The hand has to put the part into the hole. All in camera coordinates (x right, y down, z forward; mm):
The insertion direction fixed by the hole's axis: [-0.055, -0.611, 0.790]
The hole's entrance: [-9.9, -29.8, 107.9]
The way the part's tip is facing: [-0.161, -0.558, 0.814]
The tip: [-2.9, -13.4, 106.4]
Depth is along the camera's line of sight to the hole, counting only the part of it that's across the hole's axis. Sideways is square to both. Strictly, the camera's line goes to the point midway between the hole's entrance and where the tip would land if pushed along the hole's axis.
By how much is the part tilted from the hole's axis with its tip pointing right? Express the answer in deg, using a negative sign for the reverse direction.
-6
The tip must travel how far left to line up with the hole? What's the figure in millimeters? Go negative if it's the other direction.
6.6
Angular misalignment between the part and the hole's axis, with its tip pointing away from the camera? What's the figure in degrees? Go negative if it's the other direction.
3
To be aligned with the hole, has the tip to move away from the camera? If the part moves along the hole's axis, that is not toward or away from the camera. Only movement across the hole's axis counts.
No
